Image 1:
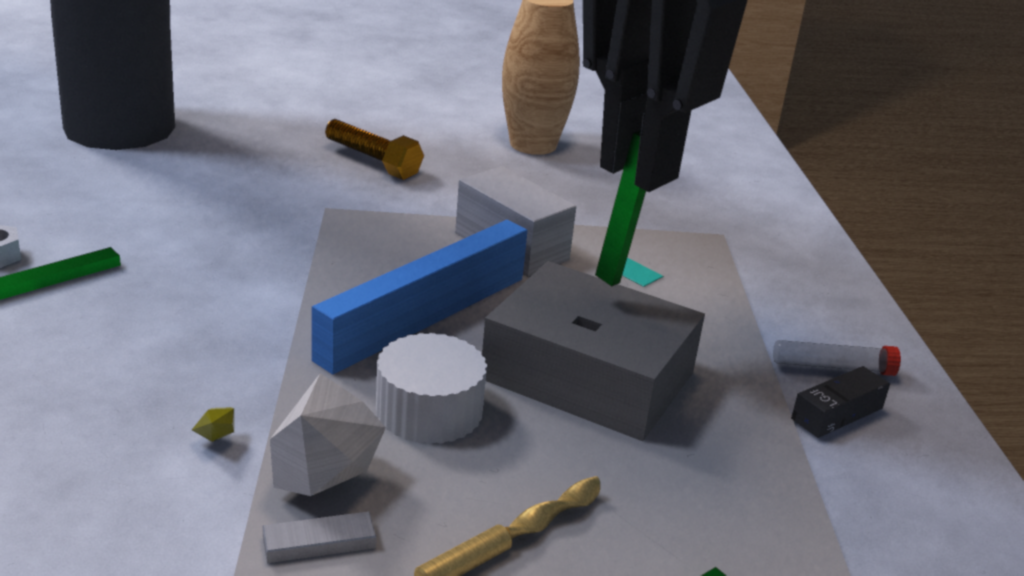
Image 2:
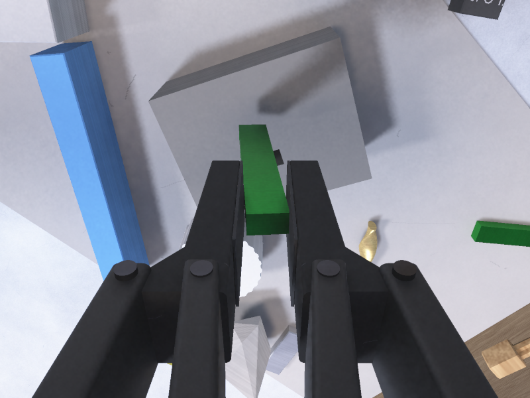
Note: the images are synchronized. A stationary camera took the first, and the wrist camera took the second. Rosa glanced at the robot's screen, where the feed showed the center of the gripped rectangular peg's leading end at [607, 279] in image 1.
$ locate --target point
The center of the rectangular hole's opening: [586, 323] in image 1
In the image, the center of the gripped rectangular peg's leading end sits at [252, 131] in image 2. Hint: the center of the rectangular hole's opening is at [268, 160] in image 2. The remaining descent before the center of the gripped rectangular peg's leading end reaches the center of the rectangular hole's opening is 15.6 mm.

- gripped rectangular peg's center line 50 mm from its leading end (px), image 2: [260, 176]
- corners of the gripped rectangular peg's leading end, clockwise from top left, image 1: [594, 275], [603, 271], [620, 283], [611, 286]
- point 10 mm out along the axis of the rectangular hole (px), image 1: [589, 307]
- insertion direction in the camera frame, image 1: [-0.09, 0.85, 0.51]
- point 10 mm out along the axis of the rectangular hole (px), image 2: [268, 168]

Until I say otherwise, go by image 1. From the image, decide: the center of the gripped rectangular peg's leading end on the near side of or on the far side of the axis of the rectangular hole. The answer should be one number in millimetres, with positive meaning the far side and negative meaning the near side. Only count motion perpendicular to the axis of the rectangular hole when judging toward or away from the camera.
20.7

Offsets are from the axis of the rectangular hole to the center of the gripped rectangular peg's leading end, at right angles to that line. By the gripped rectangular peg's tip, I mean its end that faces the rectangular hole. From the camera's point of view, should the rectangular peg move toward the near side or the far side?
Toward the near side.

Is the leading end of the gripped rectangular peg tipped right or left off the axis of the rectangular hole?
left

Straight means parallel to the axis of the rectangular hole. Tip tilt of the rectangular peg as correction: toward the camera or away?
As correction, the tip should be tilted 2° toward the camera.
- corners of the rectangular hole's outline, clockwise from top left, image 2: [253, 156], [279, 149], [284, 163], [258, 171]

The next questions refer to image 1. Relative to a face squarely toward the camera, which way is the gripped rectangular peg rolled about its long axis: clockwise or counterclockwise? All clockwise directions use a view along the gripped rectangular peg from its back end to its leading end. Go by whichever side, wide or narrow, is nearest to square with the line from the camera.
clockwise
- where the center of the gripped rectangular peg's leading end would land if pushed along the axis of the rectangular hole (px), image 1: [603, 304]
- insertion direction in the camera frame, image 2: [0.02, -0.48, 0.87]
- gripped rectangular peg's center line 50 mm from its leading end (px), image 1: [630, 195]

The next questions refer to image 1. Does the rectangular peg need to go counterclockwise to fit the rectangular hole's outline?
Yes

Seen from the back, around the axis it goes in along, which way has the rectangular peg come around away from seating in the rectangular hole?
Clockwise
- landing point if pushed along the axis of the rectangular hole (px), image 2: [254, 120]

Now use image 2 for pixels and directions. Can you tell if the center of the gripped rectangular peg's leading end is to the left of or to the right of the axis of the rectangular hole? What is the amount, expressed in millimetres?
left, 8.7 mm

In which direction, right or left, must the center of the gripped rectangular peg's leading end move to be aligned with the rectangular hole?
right

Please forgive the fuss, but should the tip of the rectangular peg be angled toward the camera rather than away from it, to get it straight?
Yes
